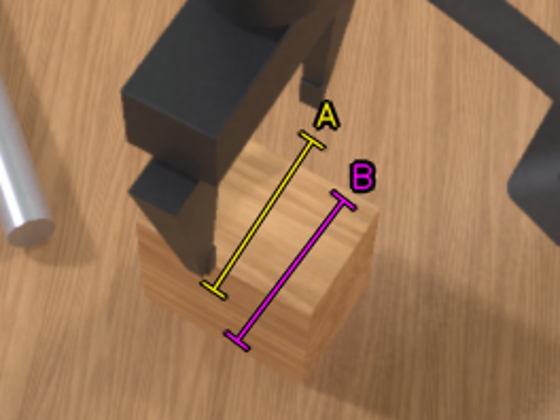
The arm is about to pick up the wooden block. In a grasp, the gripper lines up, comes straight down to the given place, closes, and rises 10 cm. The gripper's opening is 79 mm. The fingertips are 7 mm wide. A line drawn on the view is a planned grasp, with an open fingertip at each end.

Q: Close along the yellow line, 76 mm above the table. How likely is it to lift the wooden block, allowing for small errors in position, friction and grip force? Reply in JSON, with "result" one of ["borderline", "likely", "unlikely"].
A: {"result": "unlikely"}
